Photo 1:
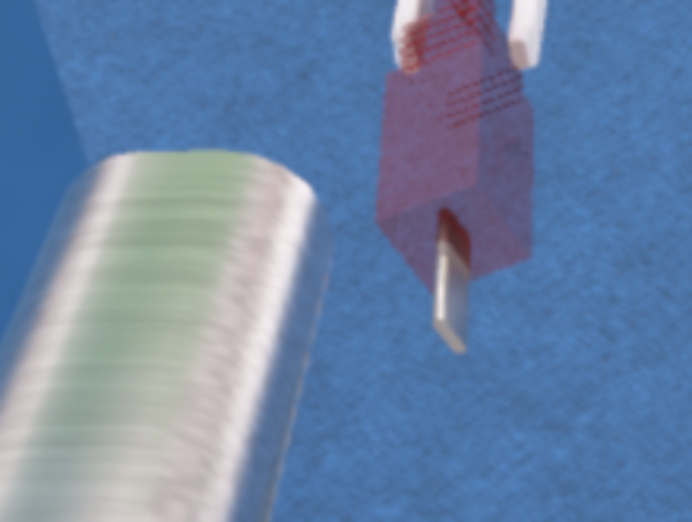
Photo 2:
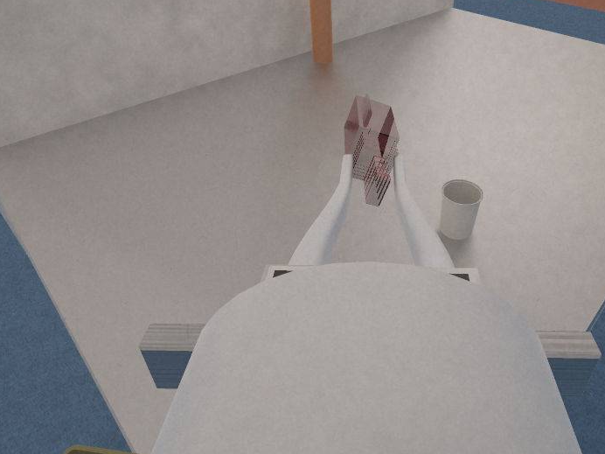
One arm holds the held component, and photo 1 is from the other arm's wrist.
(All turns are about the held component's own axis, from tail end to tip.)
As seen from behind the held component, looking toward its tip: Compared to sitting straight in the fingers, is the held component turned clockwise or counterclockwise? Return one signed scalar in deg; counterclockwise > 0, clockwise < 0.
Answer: -20
